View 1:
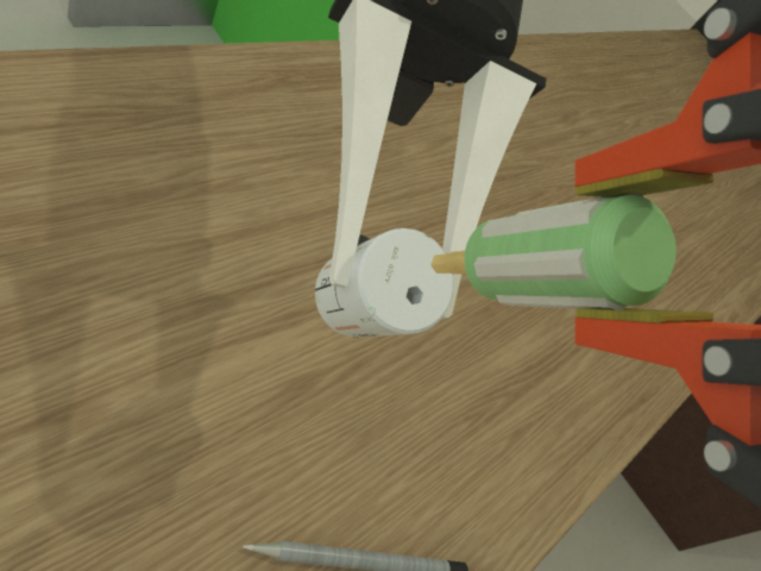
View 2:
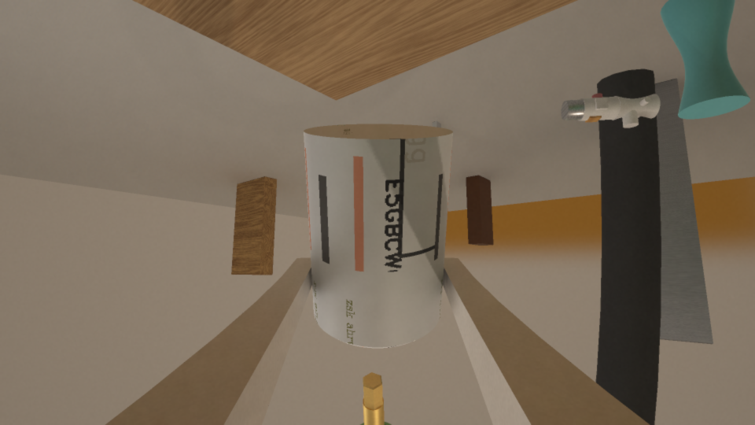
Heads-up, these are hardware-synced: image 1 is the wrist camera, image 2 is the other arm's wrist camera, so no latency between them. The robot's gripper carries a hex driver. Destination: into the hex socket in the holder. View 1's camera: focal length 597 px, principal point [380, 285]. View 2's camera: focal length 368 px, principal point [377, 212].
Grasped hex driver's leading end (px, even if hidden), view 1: [439, 263]
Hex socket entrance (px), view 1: [414, 295]
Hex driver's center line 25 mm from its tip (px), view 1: [479, 261]
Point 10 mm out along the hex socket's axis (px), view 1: [426, 292]
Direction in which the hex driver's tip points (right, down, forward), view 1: [-0.39, 0.00, 0.92]
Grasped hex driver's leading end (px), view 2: [372, 379]
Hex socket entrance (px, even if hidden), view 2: [387, 301]
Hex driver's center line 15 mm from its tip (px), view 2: [373, 410]
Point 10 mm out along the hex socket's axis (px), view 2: [387, 327]
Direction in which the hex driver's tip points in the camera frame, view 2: [-0.02, -0.91, -0.41]
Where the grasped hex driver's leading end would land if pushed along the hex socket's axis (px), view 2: [372, 313]
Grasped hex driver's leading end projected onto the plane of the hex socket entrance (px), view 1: [406, 273]
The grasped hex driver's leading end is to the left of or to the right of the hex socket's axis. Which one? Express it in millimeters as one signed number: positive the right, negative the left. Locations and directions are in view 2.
-5
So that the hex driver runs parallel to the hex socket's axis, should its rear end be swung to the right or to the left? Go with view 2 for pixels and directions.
Left
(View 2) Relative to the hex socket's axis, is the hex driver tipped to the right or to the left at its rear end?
Right
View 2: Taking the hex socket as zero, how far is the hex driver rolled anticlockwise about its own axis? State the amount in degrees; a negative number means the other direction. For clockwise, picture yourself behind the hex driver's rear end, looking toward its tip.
-2
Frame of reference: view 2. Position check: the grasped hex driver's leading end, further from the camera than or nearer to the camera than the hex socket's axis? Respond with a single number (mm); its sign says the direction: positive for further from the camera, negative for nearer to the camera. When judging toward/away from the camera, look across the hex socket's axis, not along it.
-7
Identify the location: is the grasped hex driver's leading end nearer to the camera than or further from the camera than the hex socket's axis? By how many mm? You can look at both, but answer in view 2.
7 mm nearer
